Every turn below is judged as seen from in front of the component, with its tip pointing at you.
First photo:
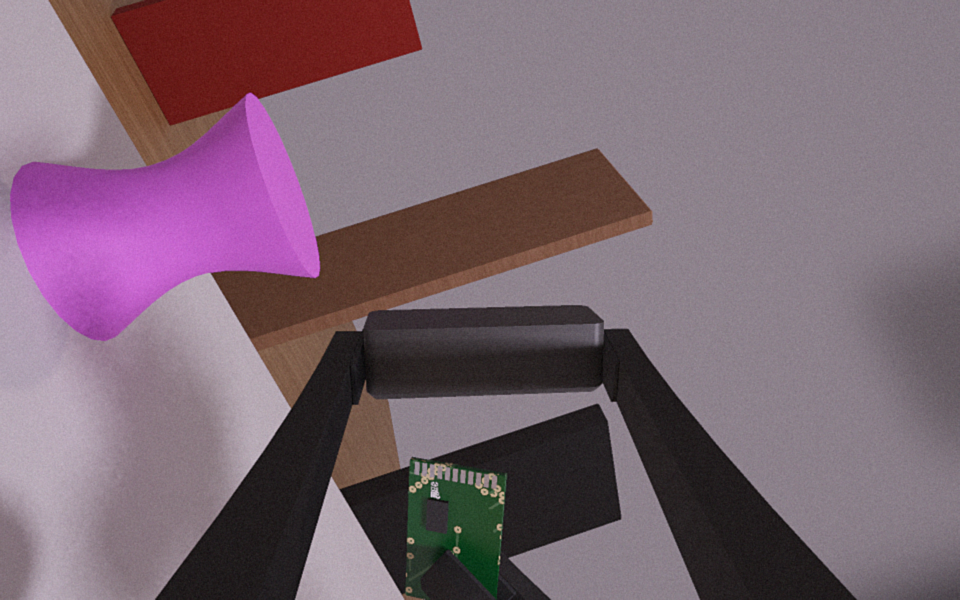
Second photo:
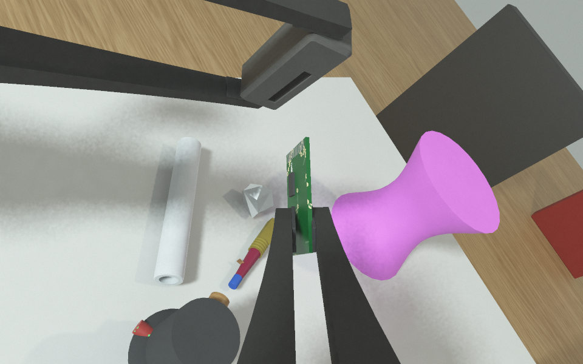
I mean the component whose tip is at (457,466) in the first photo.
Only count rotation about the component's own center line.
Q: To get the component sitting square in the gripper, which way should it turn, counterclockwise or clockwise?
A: clockwise
